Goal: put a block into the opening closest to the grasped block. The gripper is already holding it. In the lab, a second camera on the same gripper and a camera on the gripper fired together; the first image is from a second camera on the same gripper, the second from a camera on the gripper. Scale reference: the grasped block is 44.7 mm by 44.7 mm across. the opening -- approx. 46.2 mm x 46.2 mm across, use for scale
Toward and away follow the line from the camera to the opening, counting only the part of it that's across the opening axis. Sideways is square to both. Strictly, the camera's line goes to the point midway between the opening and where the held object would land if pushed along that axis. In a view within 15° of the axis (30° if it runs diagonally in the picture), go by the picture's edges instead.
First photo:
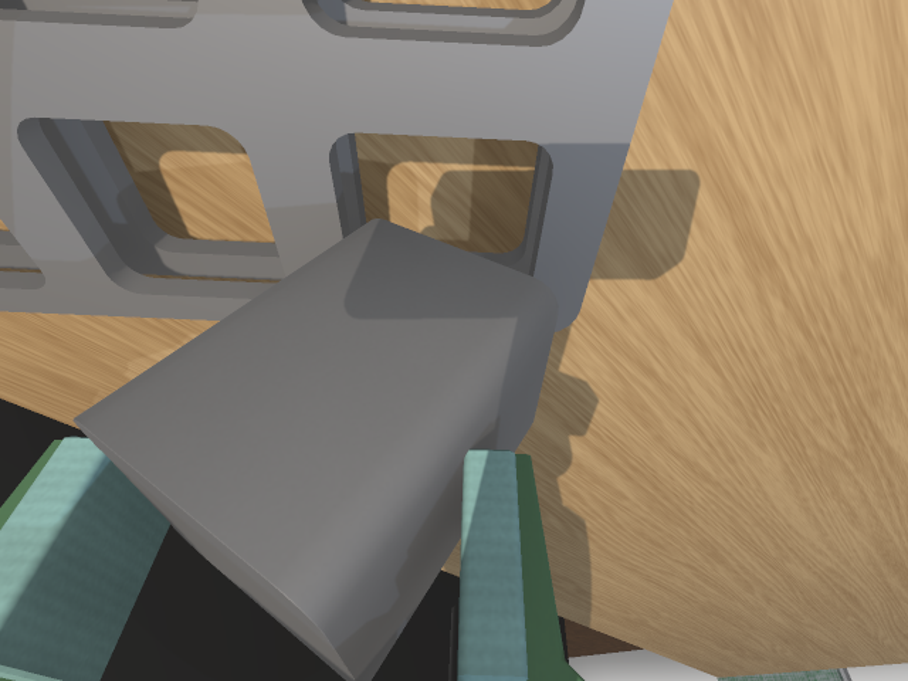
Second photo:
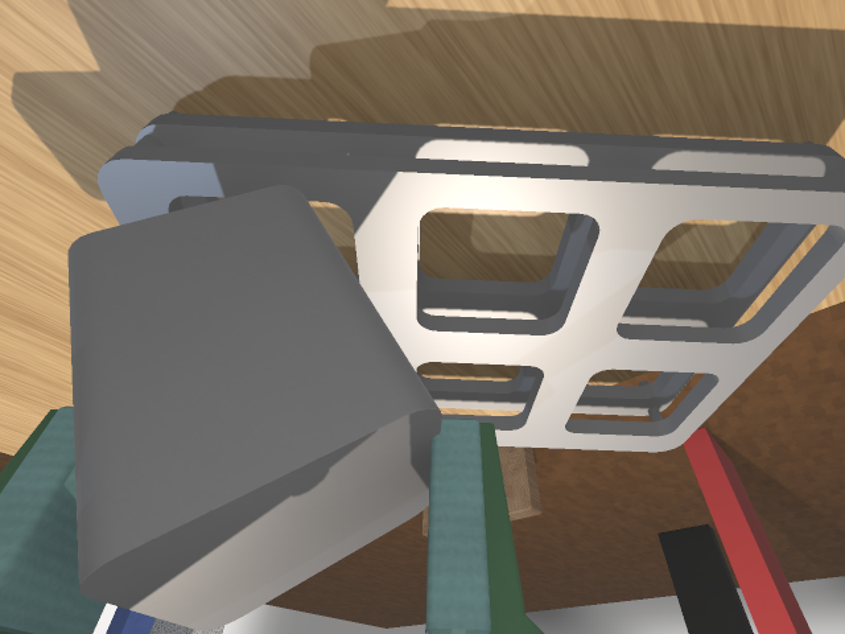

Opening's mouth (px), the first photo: [441, 235]
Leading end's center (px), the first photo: [452, 331]
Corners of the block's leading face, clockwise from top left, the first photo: [363, 210], [564, 288], [530, 435], [382, 358]
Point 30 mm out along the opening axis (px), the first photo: [432, 327]
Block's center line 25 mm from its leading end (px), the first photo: [380, 408]
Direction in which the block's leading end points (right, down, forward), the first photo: [0.53, -0.58, 0.62]
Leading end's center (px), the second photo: [226, 288]
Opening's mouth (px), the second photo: [276, 270]
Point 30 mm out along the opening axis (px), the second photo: [241, 355]
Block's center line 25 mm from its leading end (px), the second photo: [254, 368]
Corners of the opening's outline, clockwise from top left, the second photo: [159, 194], [350, 203], [364, 328], [219, 321]
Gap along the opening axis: 19.6 mm
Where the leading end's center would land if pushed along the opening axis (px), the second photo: [252, 236]
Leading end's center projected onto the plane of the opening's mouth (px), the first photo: [456, 274]
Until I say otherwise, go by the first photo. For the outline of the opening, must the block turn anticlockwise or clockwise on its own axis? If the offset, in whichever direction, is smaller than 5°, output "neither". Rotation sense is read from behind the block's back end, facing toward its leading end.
neither
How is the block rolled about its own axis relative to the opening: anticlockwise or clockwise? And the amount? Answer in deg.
1° anticlockwise
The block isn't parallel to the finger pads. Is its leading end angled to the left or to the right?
Right
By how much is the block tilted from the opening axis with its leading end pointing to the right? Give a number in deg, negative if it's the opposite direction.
31
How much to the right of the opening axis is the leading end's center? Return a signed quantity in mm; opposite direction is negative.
4.3
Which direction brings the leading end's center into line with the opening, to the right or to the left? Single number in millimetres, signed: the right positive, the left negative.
-4.3
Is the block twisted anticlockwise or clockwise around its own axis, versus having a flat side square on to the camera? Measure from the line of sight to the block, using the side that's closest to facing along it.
Anticlockwise
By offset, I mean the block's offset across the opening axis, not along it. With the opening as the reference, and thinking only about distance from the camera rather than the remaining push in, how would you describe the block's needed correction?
Closer to the camera
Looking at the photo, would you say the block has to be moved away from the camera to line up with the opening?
No
